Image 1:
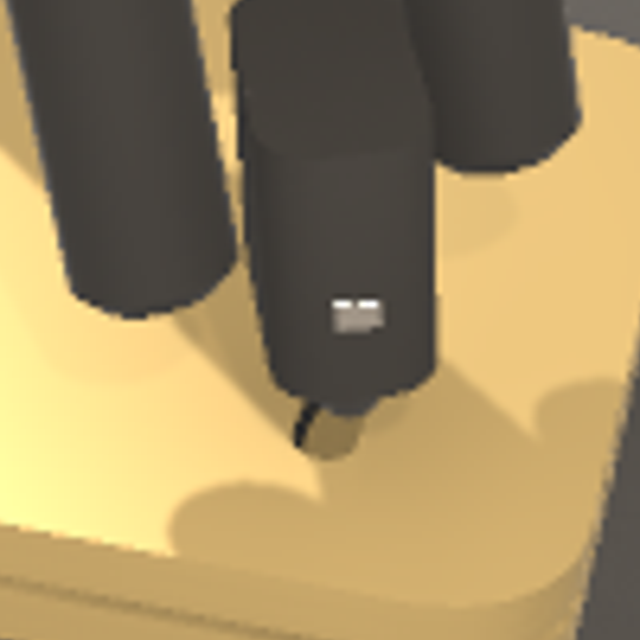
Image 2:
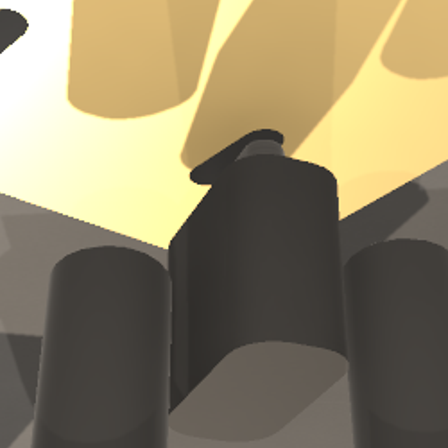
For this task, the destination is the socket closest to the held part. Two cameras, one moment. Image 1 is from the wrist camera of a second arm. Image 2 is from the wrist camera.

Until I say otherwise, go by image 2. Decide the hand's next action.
Tilt the held part's back end 5 degrees to the right and 3 degrees away from the viewer, pivoting on its tip. Roll it 20 degrees clockwise, as seen from its back end. Shift the held part 0.13 cm to the left and 0.11 cm away from the viewer. Then push it straight in.
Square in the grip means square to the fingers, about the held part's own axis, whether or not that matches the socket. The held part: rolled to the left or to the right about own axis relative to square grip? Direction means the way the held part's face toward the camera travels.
right
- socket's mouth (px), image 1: (335, 406)
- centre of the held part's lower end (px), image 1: (342, 369)
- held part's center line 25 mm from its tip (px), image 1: (329, 97)
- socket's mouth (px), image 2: (235, 158)
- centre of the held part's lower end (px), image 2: (248, 169)
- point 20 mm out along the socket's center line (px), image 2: (256, 315)
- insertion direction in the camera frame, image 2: [-0.13, -0.89, 0.43]
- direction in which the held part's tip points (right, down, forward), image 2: [-0.04, -0.87, 0.49]
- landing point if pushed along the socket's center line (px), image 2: (246, 151)
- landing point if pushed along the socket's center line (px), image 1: (340, 393)
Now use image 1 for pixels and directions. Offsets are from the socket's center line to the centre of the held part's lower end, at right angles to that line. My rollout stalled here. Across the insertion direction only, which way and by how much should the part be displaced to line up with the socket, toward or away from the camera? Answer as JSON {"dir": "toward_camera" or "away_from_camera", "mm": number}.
{"dir": "toward_camera", "mm": 1.7}
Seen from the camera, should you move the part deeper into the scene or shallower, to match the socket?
Shallower
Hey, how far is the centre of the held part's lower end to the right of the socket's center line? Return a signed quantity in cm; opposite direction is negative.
0.03
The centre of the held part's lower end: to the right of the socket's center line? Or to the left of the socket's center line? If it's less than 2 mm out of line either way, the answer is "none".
none
